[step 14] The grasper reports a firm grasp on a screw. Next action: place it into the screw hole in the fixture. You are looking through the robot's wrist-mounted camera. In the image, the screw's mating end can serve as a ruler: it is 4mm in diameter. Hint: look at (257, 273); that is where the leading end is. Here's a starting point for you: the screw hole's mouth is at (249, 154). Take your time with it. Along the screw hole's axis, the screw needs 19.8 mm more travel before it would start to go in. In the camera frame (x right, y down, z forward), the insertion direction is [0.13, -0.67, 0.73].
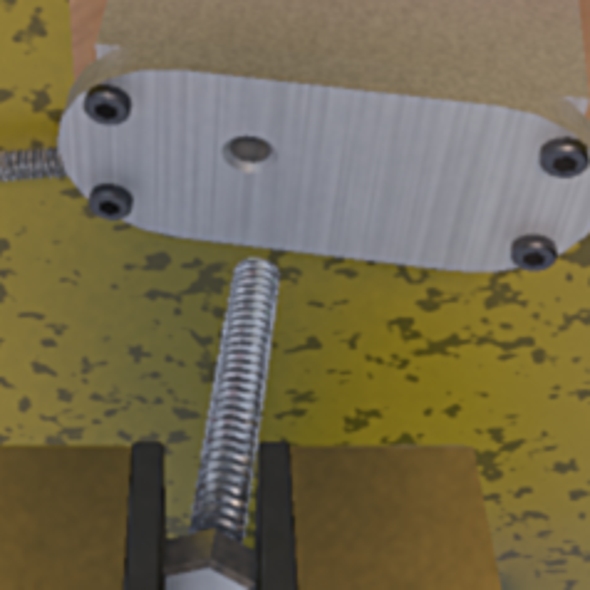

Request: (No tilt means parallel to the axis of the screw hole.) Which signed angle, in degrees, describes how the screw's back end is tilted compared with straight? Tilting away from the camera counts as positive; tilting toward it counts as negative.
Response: -12°

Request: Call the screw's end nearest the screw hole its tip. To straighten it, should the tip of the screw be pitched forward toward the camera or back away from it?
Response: The tip should be pitched forward toward the camera.

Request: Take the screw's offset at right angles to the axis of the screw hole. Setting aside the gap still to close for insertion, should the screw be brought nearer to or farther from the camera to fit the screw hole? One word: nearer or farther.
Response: farther

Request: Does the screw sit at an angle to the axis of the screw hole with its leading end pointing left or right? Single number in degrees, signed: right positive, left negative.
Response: 1
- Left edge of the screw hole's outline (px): (228, 151)
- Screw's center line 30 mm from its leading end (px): (209, 578)
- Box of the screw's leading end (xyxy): [234, 256, 279, 289]
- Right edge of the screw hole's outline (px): (270, 157)
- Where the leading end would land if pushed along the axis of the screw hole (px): (277, 105)
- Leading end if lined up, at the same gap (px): (226, 320)
